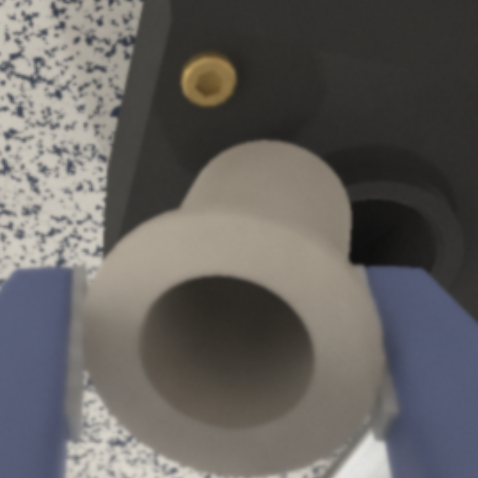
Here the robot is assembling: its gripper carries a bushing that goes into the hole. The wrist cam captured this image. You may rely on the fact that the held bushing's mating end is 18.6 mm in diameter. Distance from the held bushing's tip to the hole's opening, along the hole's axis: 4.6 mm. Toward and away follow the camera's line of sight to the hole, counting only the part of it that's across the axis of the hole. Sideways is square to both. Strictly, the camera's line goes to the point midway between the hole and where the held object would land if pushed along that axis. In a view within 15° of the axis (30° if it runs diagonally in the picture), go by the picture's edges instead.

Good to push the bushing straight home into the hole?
No. Swing the bushing's rear end 10 degrees to the right and 17 degrees away from the viewer, pivoting on its leading end. Shift the bushing 9.4 mm to the right and 14.4 mm away from the viewer. Then guide it straight in.
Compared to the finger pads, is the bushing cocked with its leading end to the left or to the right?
Right
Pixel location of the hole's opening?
(362, 264)
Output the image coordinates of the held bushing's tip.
(267, 219)
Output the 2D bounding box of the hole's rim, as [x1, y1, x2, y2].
[288, 202, 439, 318]
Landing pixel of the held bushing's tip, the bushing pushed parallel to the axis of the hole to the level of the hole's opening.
(262, 196)
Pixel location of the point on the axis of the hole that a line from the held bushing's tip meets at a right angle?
(371, 287)
